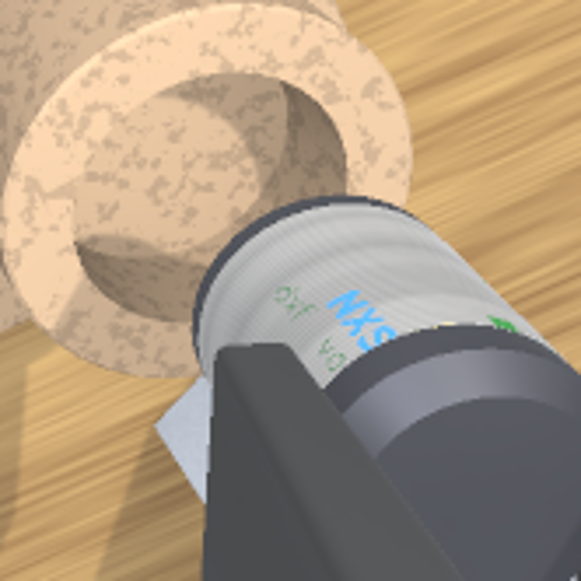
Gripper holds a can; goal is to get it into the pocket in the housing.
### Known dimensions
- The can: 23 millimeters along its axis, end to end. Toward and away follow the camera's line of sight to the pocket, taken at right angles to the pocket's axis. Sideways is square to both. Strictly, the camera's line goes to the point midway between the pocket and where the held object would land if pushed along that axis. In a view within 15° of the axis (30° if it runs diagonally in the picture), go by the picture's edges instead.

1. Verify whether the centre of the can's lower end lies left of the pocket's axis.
no
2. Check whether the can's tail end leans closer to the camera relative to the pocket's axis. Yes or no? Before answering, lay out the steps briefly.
Leading end at (313,300)
20 mm back along its center line: (454,475)
If it were straight, that would be at (479,488)
The difference has a component of 23.8 px closer to the camera
At about 11.3 px/mm, that's 23.8 / 11.3 = 2.1 mm
Its tail end leans asin(2.1 / 20) = 6° that way, so its leading end points farther from the camera
Answer: yes
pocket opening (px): (210,201)
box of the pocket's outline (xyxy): [71, 73, 347, 322]
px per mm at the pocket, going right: 11.5
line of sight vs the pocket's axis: 42 deg
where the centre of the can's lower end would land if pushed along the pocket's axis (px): (224,200)
